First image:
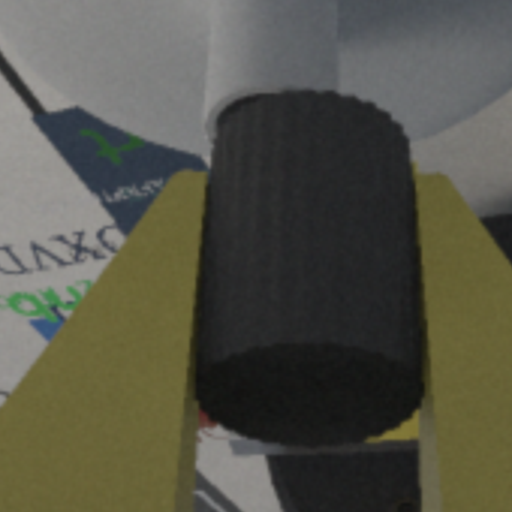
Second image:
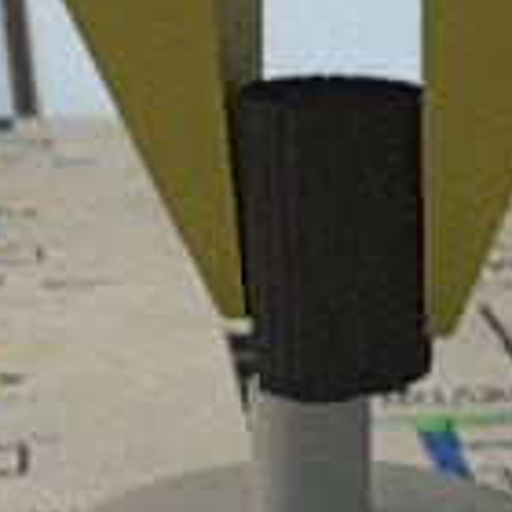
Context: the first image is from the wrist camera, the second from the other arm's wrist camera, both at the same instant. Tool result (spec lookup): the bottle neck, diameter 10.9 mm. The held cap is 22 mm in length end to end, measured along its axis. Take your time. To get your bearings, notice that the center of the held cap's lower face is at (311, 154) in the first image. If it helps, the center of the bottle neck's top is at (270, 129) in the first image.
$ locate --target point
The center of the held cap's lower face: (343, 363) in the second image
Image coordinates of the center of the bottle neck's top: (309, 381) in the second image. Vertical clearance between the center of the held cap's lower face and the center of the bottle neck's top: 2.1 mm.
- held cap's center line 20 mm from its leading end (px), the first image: (309, 370)
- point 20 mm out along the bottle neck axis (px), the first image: (263, 339)
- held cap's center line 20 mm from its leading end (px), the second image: (338, 122)
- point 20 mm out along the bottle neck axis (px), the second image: (302, 146)
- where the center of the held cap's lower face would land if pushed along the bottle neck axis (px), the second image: (343, 387)
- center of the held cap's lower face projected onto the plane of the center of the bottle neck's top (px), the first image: (311, 133)
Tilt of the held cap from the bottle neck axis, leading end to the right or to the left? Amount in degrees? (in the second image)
right, 0.1°
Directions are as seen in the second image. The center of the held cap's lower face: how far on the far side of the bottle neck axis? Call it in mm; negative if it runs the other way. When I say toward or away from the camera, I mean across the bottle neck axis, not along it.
-1.3
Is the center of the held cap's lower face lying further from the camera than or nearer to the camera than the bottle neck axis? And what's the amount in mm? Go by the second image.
nearer, 1.3 mm
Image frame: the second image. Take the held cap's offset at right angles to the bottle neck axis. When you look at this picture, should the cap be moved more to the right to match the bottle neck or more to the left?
left
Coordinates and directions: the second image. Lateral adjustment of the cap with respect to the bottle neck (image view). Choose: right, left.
Left
